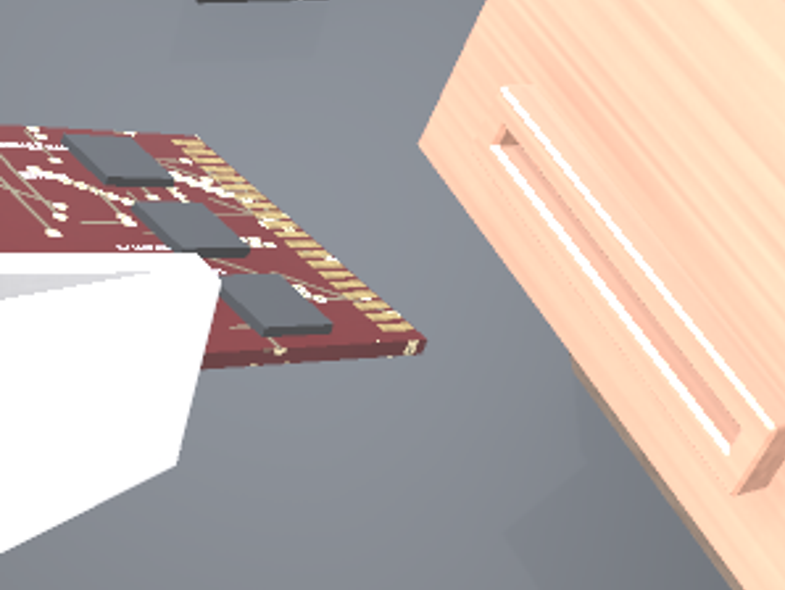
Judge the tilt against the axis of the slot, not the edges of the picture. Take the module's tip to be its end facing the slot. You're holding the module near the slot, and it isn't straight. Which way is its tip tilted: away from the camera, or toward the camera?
away

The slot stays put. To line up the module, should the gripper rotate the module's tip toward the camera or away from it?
Rotate the tip 6° toward the camera.

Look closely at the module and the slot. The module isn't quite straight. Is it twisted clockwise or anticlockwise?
anticlockwise

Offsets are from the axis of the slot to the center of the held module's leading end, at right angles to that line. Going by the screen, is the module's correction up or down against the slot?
The correction is down on the screen.

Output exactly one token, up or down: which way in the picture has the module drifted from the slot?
up

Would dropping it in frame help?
Yes

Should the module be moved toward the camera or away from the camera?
toward the camera

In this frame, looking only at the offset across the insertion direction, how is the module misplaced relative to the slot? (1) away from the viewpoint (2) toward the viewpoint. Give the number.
1

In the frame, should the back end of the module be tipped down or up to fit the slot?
down

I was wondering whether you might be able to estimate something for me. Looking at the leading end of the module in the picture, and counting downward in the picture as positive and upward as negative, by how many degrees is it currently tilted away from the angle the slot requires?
+4°
